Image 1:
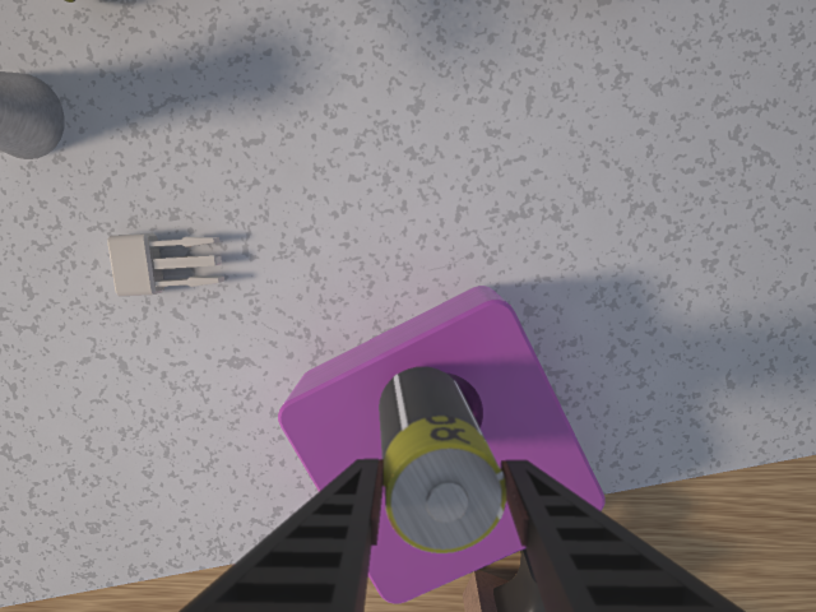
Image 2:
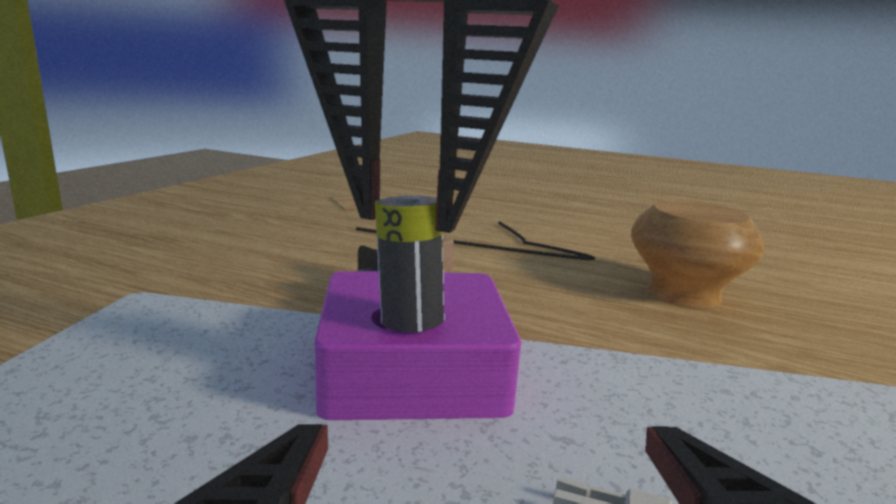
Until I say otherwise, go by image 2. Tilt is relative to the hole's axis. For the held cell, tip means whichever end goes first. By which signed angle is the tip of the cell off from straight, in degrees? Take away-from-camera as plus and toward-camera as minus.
-4°
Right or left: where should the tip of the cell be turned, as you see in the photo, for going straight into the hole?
left
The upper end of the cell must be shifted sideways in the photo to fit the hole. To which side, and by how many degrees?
Right, 4°
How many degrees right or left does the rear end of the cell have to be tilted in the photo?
4° right.
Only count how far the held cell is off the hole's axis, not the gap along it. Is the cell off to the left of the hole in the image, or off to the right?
It's off to the right.
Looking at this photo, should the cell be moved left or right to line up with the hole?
It should be moved left.
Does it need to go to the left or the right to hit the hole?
left
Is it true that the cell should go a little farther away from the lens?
Yes
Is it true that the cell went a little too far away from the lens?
No
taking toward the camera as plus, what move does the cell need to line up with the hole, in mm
-5 mm
